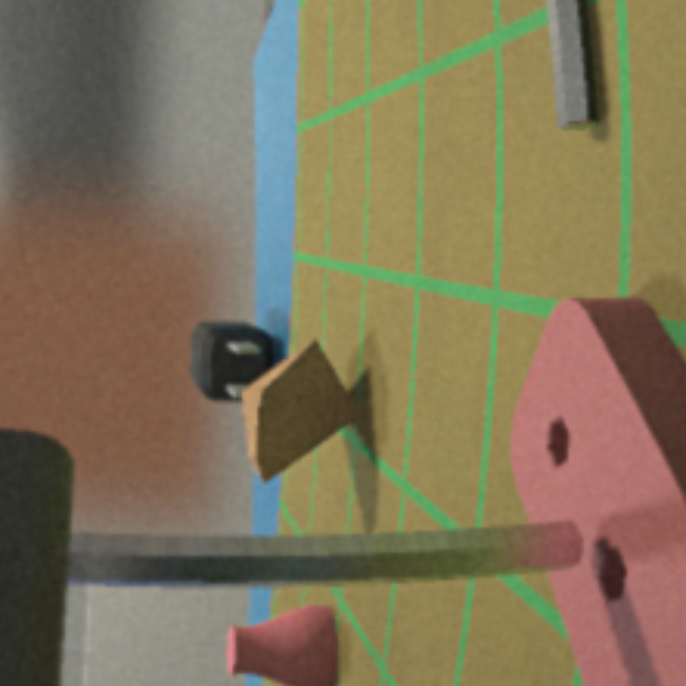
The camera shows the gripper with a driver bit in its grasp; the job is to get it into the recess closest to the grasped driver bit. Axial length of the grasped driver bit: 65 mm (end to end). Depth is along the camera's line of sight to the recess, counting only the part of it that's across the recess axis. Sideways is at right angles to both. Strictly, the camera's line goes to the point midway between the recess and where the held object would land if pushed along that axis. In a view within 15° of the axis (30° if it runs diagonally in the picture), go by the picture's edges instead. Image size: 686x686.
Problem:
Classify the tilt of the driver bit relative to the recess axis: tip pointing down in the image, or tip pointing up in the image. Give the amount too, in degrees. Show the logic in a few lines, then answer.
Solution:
Tip at [573, 544]
30 mm back along its center line: [245, 562]
If it were straight, that would be at [245, 562]
The difference has a component of 0.0 px down in the image
At about 11.7 px/mm, that's 0.0 / 11.7 = 0.0 mm
Its rear end leans asin(0.0 / 30) = 0° that way
So: 0°
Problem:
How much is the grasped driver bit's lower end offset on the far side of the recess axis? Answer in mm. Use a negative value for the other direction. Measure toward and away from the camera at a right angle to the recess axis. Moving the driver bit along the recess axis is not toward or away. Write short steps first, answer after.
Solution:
Tip at [573, 544], recess at [612, 575]
Gap along the axis ≈ 2.3 mm
Pushed straight in, it lands at [595, 542]
Its miss has a component of 15.1 px away from the camera
Scale that way ≈ 5.24 px/mm
Offset = 15.1 / 5.24 = 2.9 mm
So: 2.9
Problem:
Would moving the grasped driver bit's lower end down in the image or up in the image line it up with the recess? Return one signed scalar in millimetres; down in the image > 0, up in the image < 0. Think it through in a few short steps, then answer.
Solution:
Tip at [573, 544], recess at [612, 575]
Gap along the axis ≈ 2.3 mm
Pushed straight in, it lands at [595, 542]
Its miss has a component of 35.0 px up in the image
Scale that way ≈ 11.02 px/mm
Offset = 35.0 / 11.02 = 3.2 mm
So: 3.2
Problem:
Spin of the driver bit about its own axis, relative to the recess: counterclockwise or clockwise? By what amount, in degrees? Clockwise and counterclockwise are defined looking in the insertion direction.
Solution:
Can't tell exactly from this view: somewhere between 10° clockwise and 19° counterclockwise. A closer look or another angle would help.
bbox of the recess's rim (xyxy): [599, 548, 625, 601]
